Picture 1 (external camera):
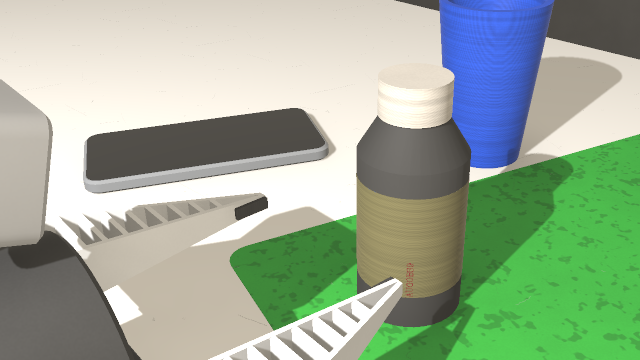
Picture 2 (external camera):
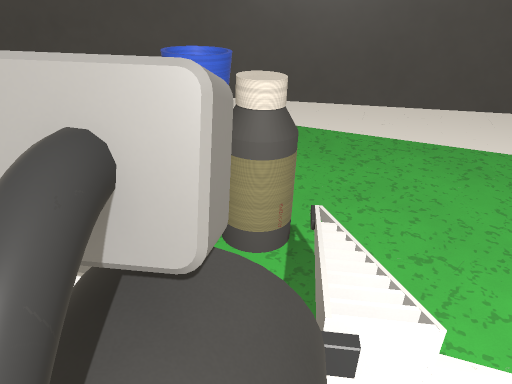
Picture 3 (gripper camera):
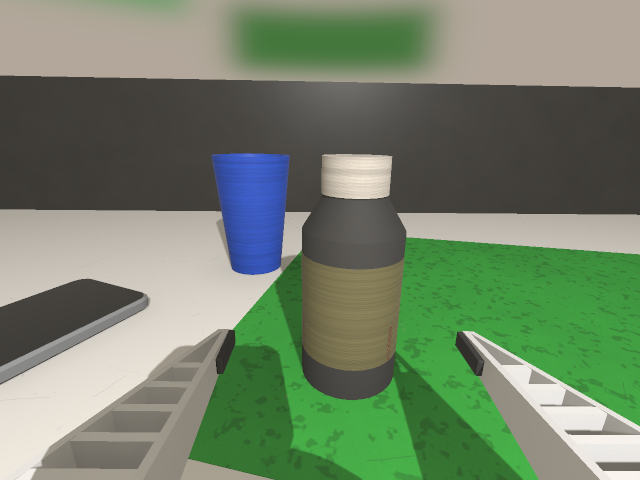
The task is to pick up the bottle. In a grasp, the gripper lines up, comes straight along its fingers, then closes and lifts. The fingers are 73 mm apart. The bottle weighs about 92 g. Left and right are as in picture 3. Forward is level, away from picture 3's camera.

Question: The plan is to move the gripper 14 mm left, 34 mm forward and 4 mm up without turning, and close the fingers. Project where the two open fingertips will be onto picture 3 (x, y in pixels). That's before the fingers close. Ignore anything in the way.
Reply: (221, 281) and (392, 282)

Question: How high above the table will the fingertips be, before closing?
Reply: 48 mm

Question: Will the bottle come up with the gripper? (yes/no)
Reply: no

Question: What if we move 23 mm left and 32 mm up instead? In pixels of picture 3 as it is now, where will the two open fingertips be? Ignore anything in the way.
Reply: (152, 241) and (394, 244)

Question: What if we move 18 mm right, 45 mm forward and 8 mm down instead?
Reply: (298, 296) and (453, 297)
